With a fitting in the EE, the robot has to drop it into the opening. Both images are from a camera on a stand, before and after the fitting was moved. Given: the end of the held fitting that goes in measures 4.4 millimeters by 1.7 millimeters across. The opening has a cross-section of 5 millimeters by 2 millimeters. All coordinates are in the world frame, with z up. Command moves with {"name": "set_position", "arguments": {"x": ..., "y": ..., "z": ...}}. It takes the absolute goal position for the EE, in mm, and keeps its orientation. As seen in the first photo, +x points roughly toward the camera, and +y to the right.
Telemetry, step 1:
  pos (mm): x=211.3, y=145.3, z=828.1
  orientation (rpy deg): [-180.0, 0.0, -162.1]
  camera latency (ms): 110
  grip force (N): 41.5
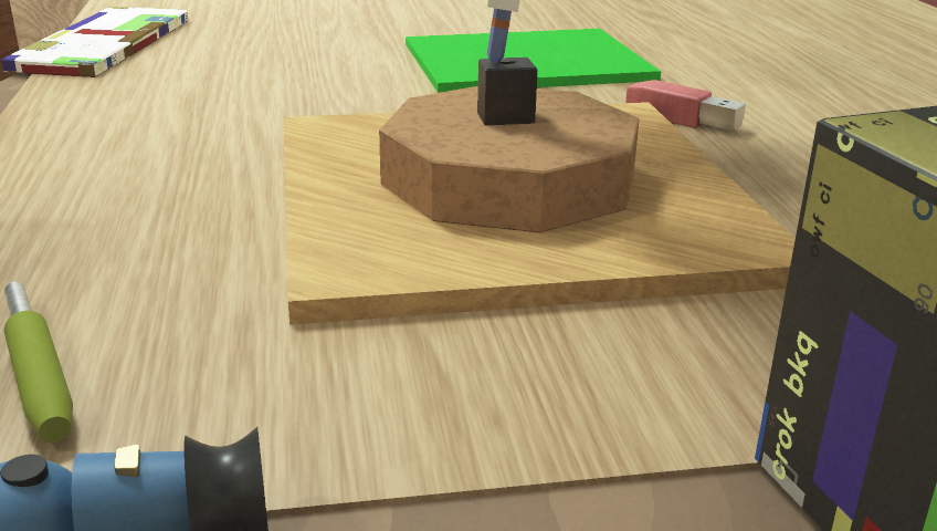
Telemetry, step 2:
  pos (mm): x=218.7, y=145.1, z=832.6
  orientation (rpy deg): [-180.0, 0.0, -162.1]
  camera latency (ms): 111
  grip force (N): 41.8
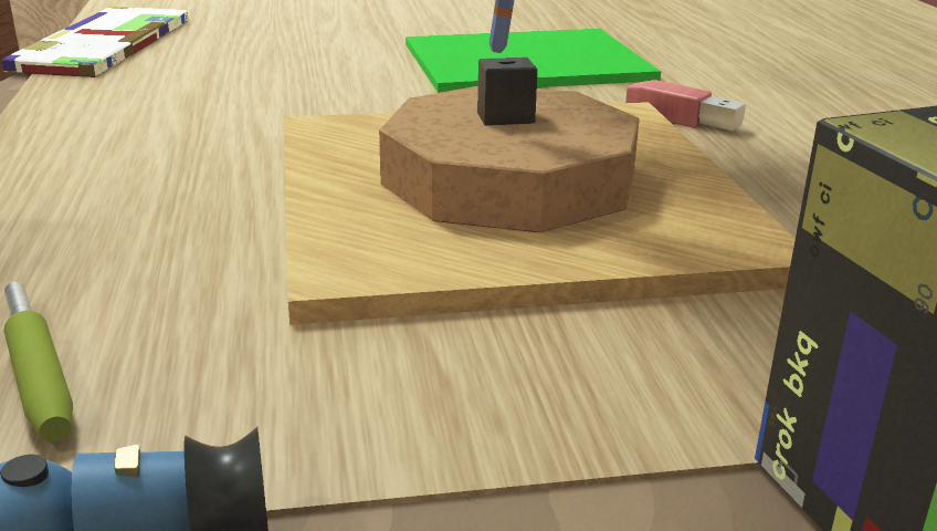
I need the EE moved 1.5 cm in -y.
{"name": "set_position", "arguments": {"x": 218.7, "y": 130.1, "z": 832.6}}
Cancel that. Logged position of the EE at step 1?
x=211.3, y=145.3, z=828.1
